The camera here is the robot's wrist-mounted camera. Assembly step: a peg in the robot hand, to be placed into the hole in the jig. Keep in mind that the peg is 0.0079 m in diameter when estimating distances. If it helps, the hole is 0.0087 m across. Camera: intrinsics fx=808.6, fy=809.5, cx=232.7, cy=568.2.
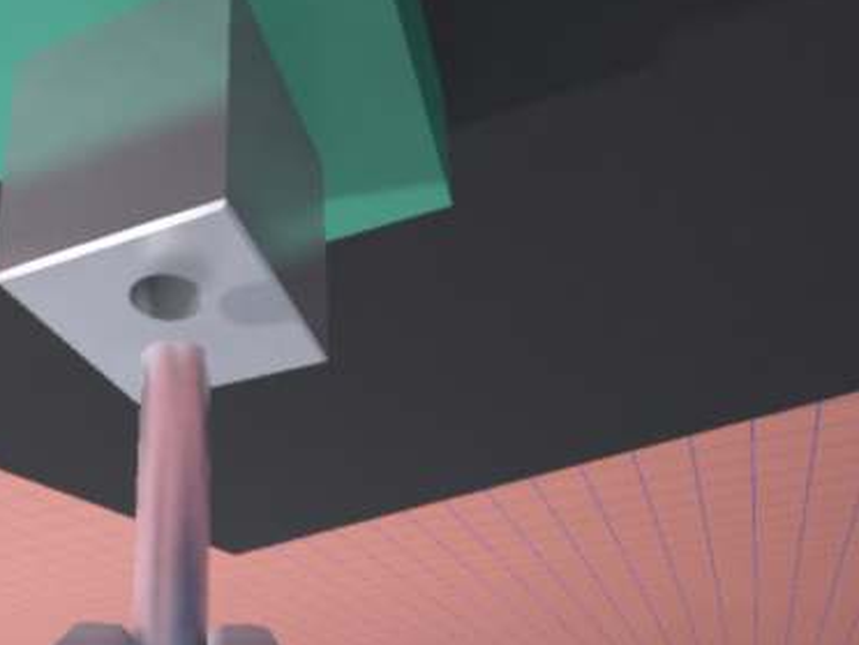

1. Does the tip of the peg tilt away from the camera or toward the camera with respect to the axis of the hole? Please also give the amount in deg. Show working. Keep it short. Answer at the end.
Tip at (176, 358)
30 mm back along its center line: (171, 611)
If it were straight, that would be at (166, 610)
The difference has a component of 0.7 px away from the camera
At about 2.33 px/mm, that's 0.7 / 2.33 = 0.3 mm
Its back end leans asin(0.3 / 30) = 1° that way, so its tip points toward the camera
Answer: 1° toward

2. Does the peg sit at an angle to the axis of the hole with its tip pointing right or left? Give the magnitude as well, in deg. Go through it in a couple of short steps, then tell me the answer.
Tip at (176, 358)
30 mm back along its center line: (171, 611)
If it were straight, that would be at (166, 610)
The difference has a component of 4.8 px right
At about 9.56 px/mm, that's 4.8 / 9.56 = 0.5 mm
Its back end leans asin(0.5 / 30) = 1° that way, so its tip points left
Answer: 1° left

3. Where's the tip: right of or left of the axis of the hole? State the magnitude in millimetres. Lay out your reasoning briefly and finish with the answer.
Tip at (176, 358), hole at (166, 298)
Gap along the axis ≈ 5.8 mm
Pushed straight in, it lands at (178, 315)
Its miss has a component of 12.1 px right
Scale that way ≈ 8.67 px/mm
Offset = 12.1 / 8.67 = 1.4 mm
Answer: 1.4 mm right

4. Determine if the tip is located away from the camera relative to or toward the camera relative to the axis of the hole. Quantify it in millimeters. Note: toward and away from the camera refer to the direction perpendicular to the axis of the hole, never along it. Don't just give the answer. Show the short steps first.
Tip at (176, 358), hole at (166, 298)
Gap along the axis ≈ 5.8 mm
Pushed straight in, it lands at (178, 315)
Its miss has a component of 16.4 px away from the camera
Scale that way ≈ 5.19 px/mm
Offset = 16.4 / 5.19 = 3.2 mm
Answer: 3.2 mm away

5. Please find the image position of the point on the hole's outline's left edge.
(128, 295)

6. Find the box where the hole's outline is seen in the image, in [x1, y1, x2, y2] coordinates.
[128, 274, 204, 320]

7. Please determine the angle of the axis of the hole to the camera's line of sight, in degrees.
55

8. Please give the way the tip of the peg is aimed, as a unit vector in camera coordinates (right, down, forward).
[0.00, -0.96, 0.28]

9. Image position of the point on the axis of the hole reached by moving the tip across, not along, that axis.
(164, 342)

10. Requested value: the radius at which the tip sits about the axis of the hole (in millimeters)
3.5
